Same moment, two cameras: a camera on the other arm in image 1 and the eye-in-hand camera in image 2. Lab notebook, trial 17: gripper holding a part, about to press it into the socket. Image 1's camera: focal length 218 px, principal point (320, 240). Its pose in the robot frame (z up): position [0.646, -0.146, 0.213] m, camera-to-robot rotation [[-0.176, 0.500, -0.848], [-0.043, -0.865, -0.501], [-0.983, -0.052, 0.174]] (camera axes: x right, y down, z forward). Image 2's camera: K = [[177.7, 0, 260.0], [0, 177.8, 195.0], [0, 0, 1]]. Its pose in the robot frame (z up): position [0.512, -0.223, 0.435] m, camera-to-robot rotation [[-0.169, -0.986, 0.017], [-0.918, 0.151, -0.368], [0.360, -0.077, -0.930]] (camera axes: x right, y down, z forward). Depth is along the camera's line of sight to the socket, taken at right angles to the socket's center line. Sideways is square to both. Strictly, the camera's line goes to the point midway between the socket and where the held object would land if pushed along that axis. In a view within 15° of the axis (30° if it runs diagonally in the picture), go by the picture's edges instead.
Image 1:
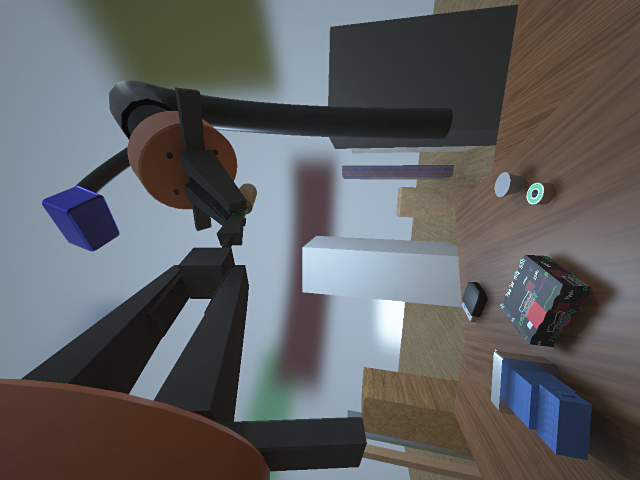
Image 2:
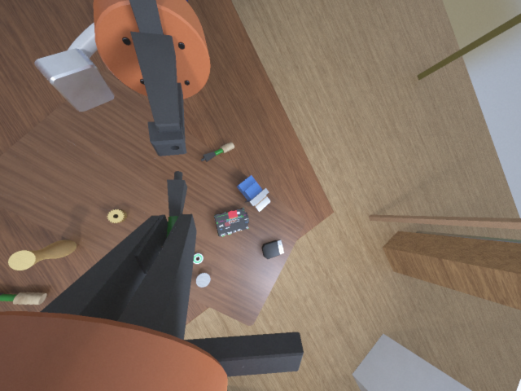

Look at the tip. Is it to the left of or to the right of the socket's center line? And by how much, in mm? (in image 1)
0 mm
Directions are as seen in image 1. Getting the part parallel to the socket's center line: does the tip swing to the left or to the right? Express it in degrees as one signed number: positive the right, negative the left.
-7
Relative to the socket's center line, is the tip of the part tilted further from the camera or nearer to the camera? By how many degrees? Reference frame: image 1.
further, 8°
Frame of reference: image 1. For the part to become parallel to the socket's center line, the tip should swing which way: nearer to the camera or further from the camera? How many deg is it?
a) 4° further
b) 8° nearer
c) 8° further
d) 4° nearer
b
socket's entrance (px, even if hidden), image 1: (214, 267)
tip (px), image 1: (226, 248)
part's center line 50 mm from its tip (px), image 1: (242, 206)
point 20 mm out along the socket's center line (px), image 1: (226, 248)
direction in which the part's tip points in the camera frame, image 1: [0.06, 0.65, -0.76]
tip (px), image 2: (178, 172)
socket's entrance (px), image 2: (175, 147)
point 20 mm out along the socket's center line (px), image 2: (178, 172)
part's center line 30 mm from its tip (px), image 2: (175, 213)
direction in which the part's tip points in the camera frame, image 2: [-0.07, -0.95, 0.29]
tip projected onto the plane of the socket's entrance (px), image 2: (174, 147)
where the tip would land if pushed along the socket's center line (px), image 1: (214, 266)
